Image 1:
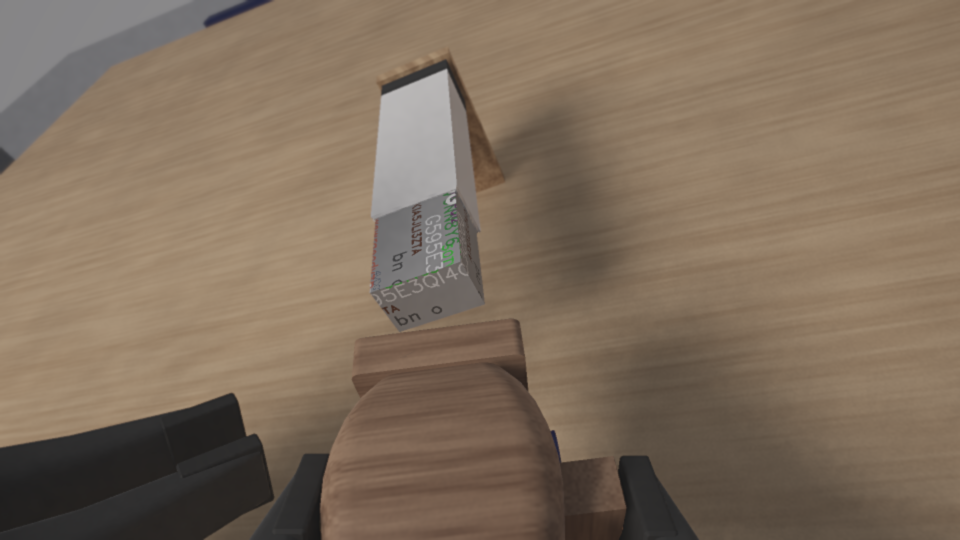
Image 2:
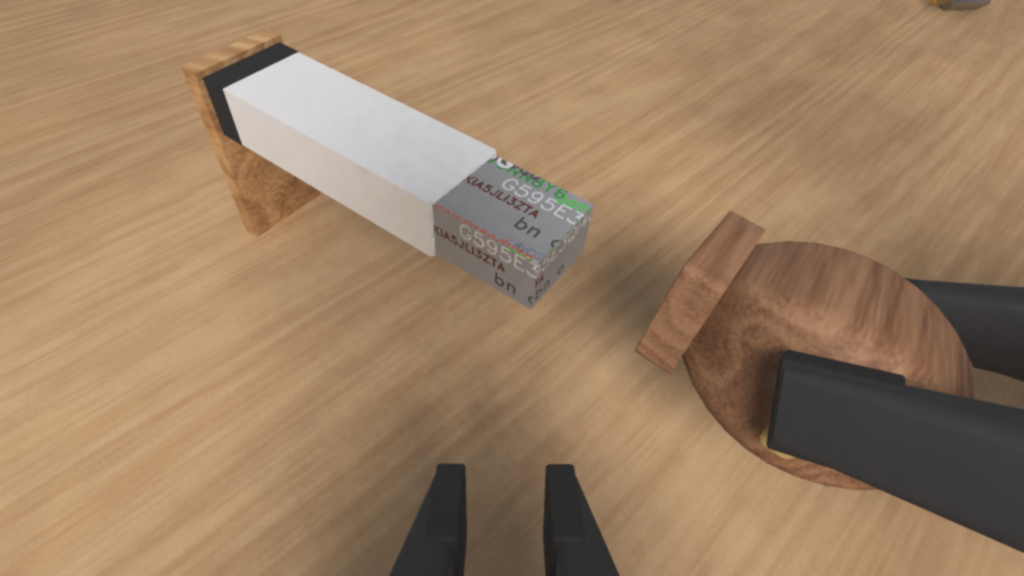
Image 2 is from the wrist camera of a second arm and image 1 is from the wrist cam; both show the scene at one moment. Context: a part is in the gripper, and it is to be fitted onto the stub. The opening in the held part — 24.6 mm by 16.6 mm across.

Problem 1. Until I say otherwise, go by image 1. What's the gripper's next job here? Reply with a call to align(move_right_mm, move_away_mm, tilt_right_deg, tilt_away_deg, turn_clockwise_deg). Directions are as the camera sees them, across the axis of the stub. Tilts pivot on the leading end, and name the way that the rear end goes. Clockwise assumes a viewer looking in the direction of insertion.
align(-3.4, 7.8, 0, -4, -15)
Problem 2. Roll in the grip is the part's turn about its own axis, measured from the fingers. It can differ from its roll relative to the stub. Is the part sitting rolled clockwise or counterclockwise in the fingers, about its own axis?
counterclockwise
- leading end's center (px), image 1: (445, 363)
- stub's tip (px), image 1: (428, 298)
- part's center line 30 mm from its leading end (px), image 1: (451, 503)
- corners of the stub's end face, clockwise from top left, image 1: (369, 292), (460, 261), (485, 304), (399, 332)
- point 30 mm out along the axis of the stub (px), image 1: (430, 397)
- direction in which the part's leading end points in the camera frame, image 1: [-0.08, -0.73, 0.68]
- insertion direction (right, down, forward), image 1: [-0.08, -0.68, 0.73]
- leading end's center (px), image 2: (683, 278)
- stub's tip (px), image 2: (562, 256)
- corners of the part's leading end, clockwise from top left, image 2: (732, 208), (683, 289), (631, 353), (683, 264)
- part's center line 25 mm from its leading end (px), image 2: (789, 341)
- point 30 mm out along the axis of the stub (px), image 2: (677, 319)
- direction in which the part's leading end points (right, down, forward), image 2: [-0.80, -0.53, 0.30]
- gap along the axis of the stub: 26.9 mm
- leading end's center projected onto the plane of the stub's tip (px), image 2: (579, 225)
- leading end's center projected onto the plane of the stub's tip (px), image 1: (441, 275)
